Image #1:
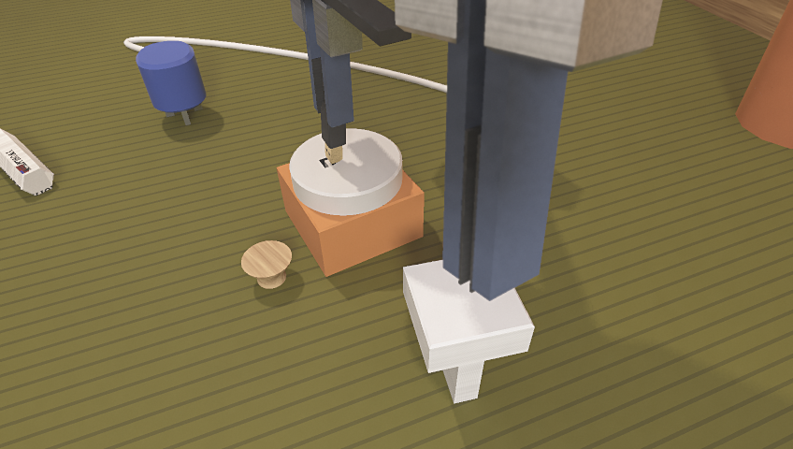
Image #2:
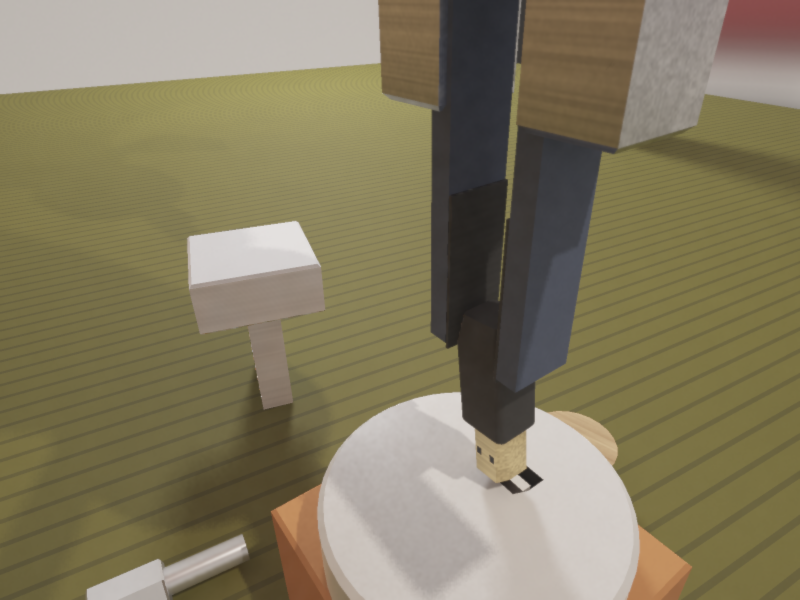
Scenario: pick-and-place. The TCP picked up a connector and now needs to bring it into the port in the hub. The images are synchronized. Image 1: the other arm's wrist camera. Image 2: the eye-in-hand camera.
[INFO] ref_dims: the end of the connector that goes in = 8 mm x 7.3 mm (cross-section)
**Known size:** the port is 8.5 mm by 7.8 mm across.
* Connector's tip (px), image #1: (334, 158)
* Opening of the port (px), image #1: (328, 161)
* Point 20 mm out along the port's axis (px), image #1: (324, 131)
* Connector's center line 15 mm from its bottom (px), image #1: (333, 136)
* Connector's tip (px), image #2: (499, 467)
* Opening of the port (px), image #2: (515, 475)
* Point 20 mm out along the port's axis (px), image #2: (525, 402)
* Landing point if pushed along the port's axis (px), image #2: (498, 476)
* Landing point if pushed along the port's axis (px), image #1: (334, 162)
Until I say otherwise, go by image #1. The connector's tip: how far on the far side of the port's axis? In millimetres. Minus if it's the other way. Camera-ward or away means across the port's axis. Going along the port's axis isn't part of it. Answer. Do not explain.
-0.9
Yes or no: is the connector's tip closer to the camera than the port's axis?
Yes
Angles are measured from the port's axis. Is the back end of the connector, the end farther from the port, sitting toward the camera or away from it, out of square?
Toward the camera
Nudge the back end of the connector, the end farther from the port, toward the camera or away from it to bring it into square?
Away from it
